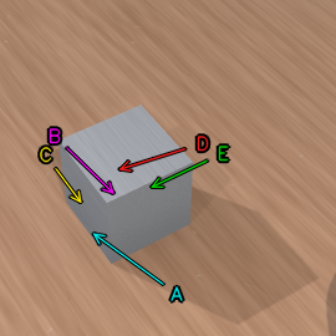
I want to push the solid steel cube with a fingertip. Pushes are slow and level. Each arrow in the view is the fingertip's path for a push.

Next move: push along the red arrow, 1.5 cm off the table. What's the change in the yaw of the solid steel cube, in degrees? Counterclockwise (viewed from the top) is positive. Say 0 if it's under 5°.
39
